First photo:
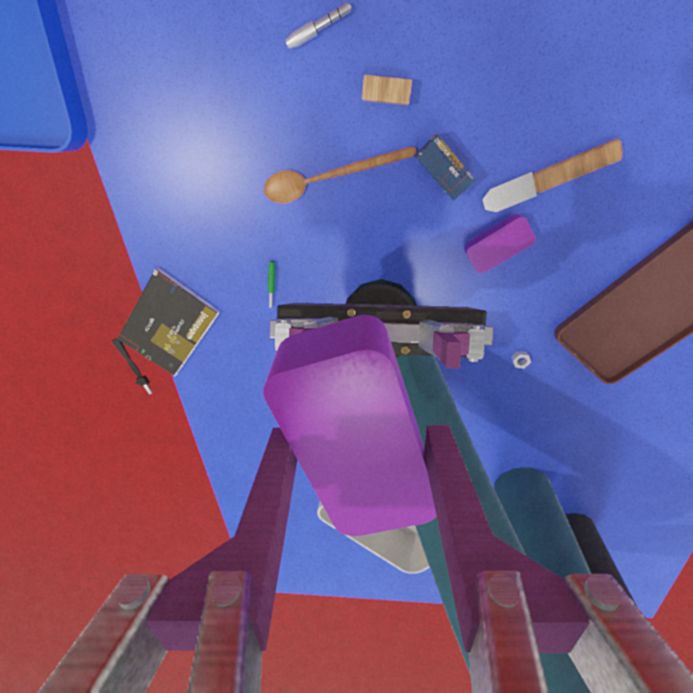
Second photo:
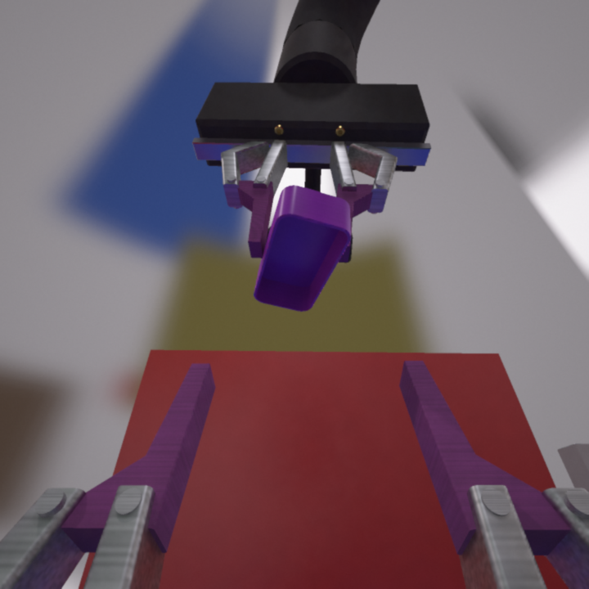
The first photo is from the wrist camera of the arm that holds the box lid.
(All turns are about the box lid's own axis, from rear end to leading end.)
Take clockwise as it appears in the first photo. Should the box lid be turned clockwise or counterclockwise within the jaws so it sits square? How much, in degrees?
Clockwise, 17°
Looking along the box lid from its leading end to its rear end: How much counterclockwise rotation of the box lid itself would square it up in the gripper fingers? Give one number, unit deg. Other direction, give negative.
17
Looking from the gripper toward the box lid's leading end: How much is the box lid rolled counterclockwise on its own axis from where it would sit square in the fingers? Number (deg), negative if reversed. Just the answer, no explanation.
17
